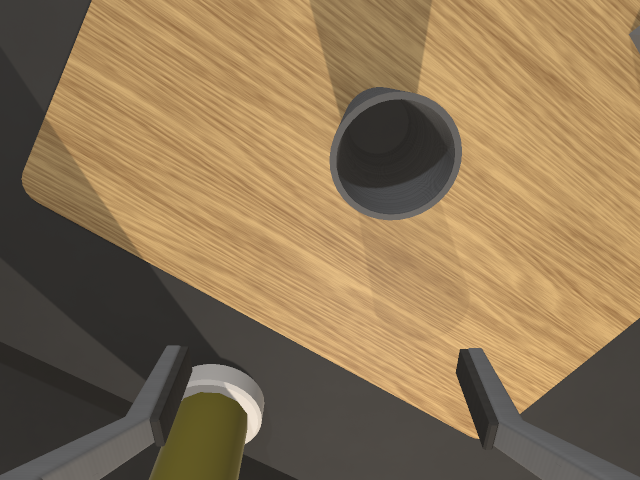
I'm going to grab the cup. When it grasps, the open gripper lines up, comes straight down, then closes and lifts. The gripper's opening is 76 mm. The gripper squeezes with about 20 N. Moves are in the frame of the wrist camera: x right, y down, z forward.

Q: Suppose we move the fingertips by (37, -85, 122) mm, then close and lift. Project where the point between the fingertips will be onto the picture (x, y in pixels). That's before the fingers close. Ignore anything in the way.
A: (388, 148)

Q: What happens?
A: It's held firmly, and lifts cleanly.

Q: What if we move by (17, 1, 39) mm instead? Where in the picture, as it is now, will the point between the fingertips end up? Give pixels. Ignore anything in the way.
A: (367, 332)

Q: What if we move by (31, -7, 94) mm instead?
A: (385, 295)
